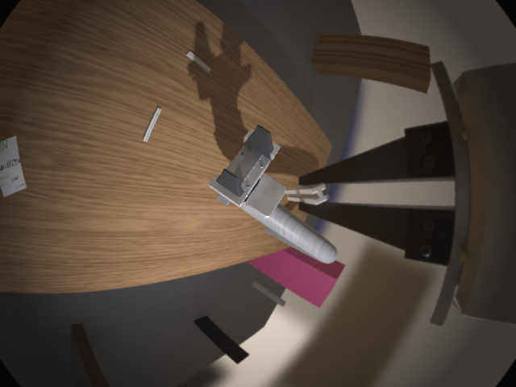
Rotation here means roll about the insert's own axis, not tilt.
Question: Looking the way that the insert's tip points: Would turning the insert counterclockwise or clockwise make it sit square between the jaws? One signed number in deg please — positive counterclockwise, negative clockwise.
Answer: -21
